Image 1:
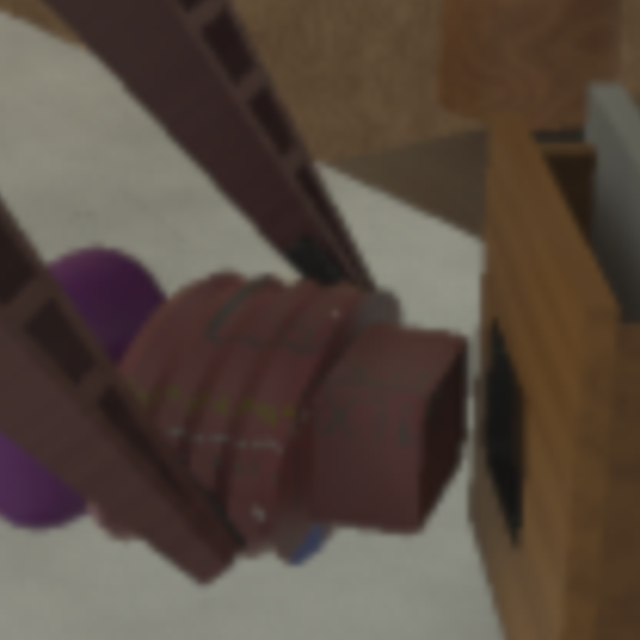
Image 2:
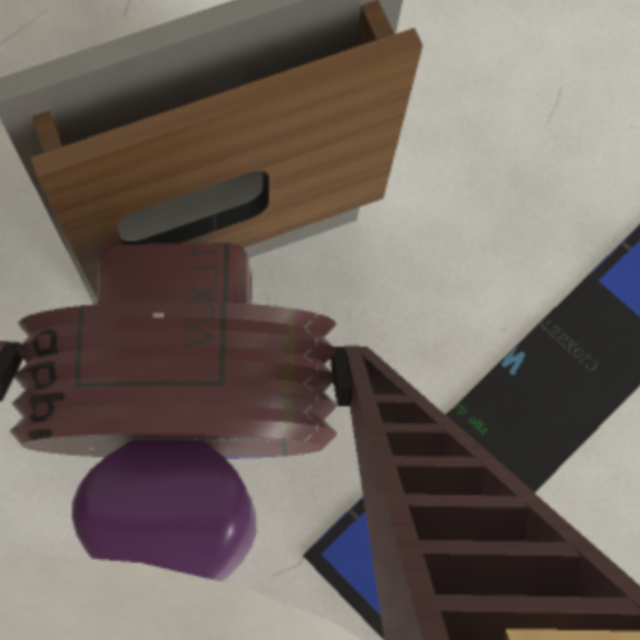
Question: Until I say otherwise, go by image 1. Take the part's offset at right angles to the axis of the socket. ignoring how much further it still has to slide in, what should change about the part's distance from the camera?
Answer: make it closer

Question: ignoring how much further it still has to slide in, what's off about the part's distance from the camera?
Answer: it's too far

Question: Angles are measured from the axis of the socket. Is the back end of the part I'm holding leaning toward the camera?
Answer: No.

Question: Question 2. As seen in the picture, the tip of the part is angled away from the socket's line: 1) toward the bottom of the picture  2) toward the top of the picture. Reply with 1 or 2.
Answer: 1

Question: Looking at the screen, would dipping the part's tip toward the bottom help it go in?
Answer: No

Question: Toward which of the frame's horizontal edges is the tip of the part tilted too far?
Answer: Toward the bottom edge
